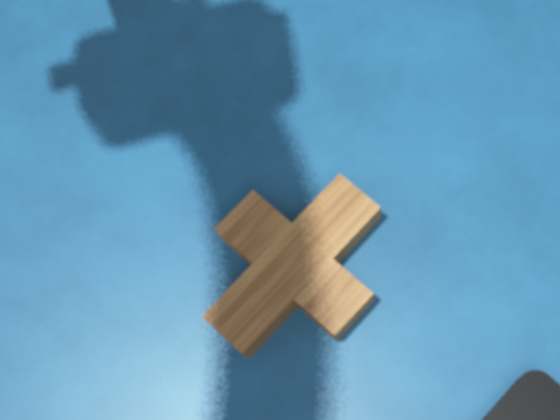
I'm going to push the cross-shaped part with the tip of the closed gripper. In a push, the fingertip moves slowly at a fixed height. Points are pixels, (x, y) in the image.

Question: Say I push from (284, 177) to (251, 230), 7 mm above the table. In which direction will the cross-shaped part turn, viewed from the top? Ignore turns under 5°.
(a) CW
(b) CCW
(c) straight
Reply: b
